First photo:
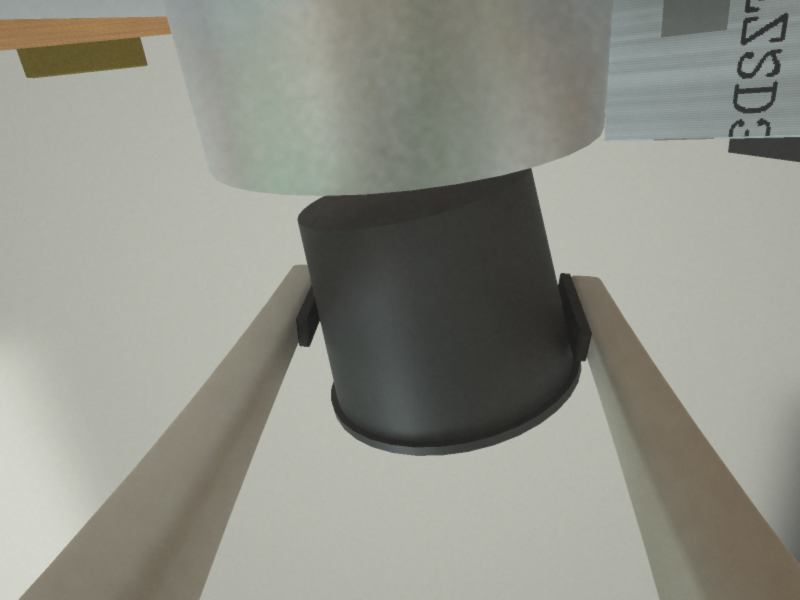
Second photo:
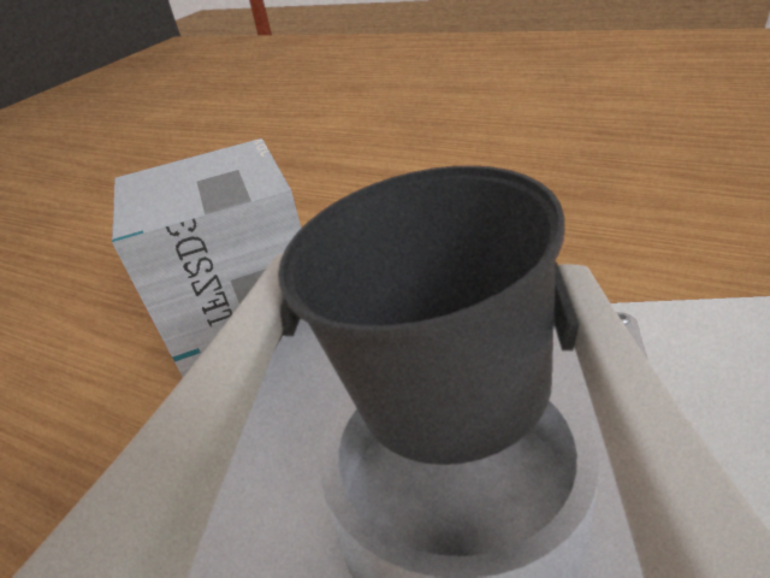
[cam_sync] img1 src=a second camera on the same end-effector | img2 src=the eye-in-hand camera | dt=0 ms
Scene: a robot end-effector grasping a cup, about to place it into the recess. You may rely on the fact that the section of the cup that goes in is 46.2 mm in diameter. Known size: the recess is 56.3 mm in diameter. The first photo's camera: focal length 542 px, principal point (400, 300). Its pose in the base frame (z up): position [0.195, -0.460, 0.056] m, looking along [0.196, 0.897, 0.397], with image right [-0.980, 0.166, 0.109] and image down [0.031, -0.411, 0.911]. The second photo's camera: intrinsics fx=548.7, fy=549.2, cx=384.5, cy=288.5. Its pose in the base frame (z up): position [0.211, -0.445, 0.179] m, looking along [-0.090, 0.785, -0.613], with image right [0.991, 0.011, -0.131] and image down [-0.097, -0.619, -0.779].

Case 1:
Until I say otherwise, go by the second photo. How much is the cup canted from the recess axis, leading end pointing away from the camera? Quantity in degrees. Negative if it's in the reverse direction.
3

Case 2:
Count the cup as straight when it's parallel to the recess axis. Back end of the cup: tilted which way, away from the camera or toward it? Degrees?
Toward the camera, 3°

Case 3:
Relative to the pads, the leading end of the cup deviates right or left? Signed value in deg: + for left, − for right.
-14

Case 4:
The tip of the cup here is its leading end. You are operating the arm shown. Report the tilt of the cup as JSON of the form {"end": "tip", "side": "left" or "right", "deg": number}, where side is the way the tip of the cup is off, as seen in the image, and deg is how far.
{"end": "tip", "side": "right", "deg": 7}

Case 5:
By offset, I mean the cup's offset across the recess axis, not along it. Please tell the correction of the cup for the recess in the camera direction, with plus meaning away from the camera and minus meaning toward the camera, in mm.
-9 mm
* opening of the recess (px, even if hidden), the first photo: (402, 135)
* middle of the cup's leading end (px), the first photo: (411, 188)
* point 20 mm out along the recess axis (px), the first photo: (413, 243)
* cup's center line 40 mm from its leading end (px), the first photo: (449, 359)
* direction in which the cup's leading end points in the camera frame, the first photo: [-0.23, -0.89, -0.40]
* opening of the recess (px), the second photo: (453, 443)
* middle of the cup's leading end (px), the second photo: (452, 382)
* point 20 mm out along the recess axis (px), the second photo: (449, 382)
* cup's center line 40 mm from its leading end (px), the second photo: (417, 245)
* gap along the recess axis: 12 mm
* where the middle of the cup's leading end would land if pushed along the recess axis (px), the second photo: (454, 416)
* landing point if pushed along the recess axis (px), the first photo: (405, 125)

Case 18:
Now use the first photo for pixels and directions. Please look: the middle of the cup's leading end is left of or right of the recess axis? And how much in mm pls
right, 1 mm

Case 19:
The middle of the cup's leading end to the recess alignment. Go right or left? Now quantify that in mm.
left, 1 mm

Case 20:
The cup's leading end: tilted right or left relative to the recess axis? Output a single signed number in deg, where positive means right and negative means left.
-7

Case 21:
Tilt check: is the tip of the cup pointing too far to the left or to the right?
left
